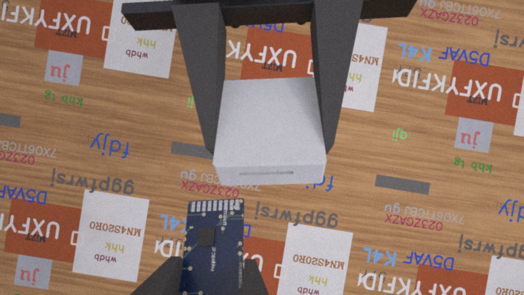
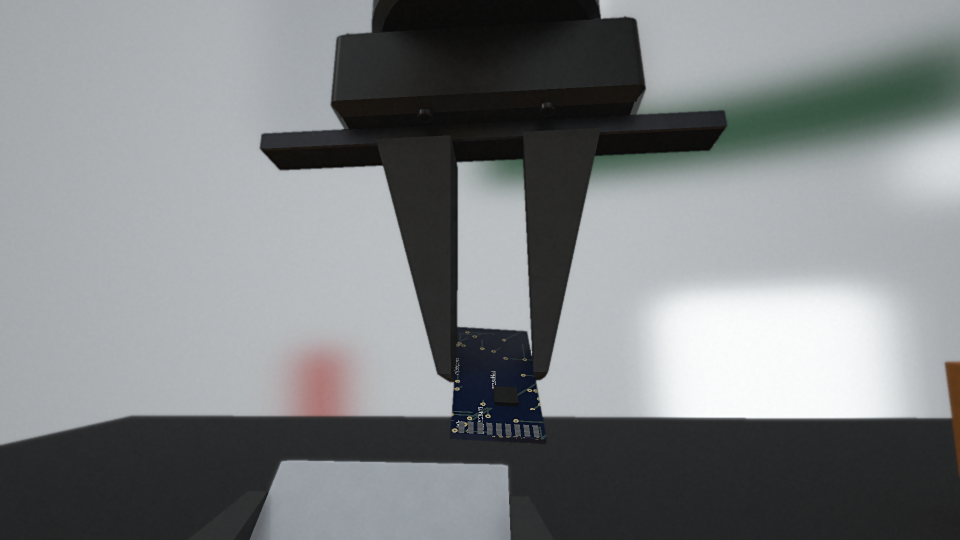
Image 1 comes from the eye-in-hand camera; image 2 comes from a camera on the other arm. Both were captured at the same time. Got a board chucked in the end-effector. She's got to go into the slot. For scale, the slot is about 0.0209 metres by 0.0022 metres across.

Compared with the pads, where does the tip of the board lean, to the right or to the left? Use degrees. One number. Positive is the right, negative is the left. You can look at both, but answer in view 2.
3

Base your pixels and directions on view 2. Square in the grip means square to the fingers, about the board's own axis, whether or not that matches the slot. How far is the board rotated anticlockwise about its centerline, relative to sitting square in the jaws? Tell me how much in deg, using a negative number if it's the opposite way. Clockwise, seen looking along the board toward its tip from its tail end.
8

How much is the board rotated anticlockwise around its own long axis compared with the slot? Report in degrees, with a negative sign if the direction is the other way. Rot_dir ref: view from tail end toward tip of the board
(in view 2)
3

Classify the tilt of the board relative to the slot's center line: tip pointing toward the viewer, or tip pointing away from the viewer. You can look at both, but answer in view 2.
Toward

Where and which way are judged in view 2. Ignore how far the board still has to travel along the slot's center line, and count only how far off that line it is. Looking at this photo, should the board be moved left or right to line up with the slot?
It should be moved left.

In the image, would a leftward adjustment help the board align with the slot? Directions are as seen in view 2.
Yes
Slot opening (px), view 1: (266, 173)
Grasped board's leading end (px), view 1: (216, 200)
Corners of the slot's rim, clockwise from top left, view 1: (238, 172), (293, 171), (293, 174), (239, 175)
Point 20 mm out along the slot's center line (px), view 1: (265, 224)
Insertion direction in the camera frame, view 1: [0.01, -0.80, 0.60]
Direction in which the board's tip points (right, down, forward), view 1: [-0.02, -0.88, 0.47]
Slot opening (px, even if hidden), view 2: (405, 480)
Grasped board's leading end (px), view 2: (498, 439)
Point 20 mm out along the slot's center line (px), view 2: (417, 402)
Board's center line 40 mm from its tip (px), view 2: (492, 339)
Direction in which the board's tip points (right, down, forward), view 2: [0.01, 0.38, -0.93]
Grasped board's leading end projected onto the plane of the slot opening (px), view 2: (499, 483)
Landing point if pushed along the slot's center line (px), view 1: (219, 174)

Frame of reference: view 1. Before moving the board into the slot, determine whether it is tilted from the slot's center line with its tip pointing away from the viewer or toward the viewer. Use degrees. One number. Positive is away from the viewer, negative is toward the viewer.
-9

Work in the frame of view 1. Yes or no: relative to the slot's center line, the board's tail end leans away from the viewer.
Yes
